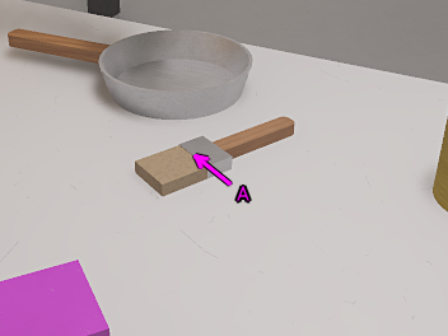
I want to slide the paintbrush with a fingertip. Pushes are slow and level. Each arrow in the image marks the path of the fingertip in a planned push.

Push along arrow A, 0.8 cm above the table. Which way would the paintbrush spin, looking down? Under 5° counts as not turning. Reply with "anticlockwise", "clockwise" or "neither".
clockwise
